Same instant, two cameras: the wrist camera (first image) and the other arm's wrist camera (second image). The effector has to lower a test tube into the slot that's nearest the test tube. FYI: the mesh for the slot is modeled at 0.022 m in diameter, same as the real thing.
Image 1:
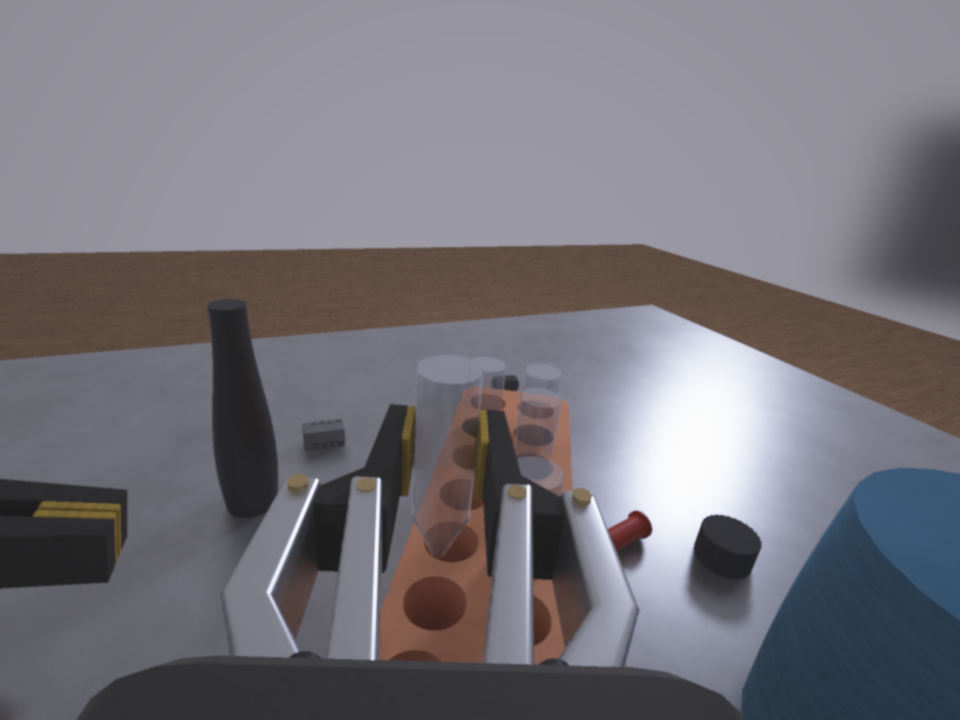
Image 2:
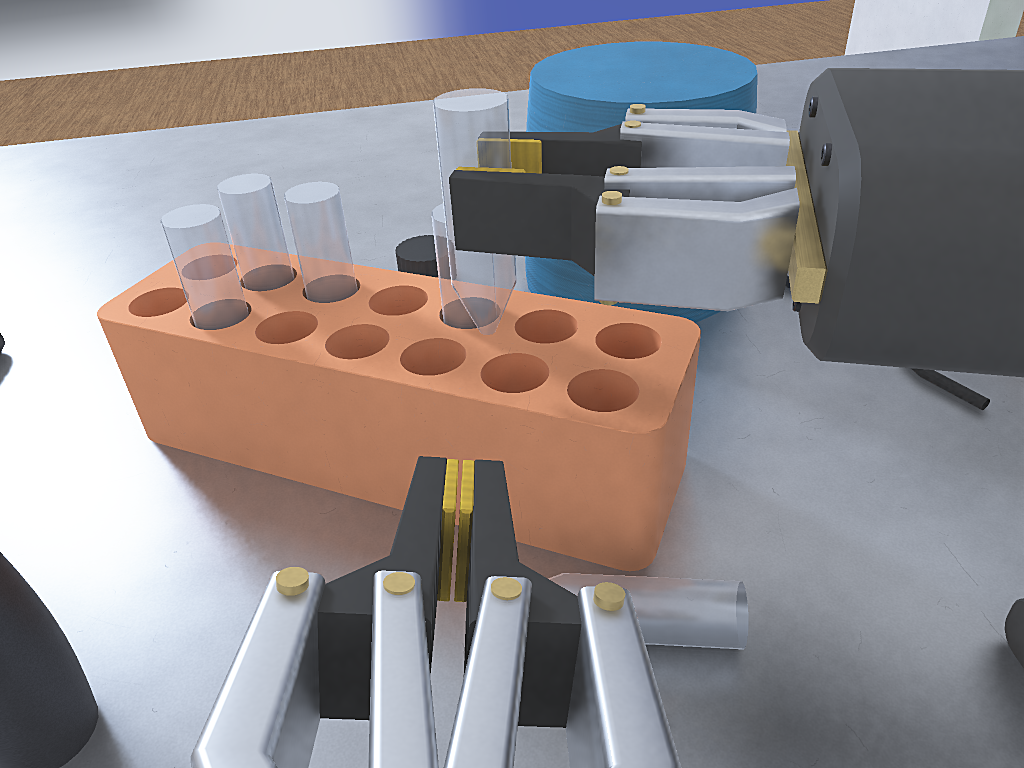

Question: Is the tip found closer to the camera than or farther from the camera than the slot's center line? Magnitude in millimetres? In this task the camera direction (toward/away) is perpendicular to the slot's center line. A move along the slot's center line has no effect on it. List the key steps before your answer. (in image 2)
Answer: Image 2: tip at (487, 330), slot at (514, 372)
Image 1: tip at (438, 551), slot at (435, 601)
Let g be the gap along the axis, d the offset away from image 2's camera, and s the offset to the right in image 2
s ≈ -7.7 mm
In image 2 it looks 13.3 mm out along the axis: 0.82 g + 0.58 d + 0.01 s = 13.3
In image 1 it looks 0.0 mm across the axis (right is positive): 0.97 d + 0.26 s = 0.0
Solving: g = 14.9 mm, d = 2.1 mm
Answer: Farther, 2.1 mm

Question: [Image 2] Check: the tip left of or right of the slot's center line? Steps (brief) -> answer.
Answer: Tip at (487, 330), slot at (514, 372)
Gap along the axis ≈ 14.9 mm
Pushed straight in, it lands at (490, 370)
Its miss has a component of 23.9 px left
Scale that way ≈ 3.12 px/mm
Offset = 23.9 / 3.12 = 7.7 mm
Answer: Left
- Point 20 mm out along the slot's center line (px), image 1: (437, 558)
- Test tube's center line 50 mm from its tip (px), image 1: (446, 428)
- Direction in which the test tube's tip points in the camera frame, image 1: [-0.08, 0.91, 0.41]
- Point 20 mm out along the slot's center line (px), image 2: (512, 318)
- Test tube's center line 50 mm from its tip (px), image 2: (476, 175)
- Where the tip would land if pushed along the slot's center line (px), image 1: (436, 583)

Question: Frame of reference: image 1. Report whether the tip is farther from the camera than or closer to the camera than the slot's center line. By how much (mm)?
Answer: Farther, 7.9 mm

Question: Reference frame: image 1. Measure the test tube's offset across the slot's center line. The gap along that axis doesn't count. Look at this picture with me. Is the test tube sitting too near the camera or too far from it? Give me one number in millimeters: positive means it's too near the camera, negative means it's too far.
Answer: -7.9 mm
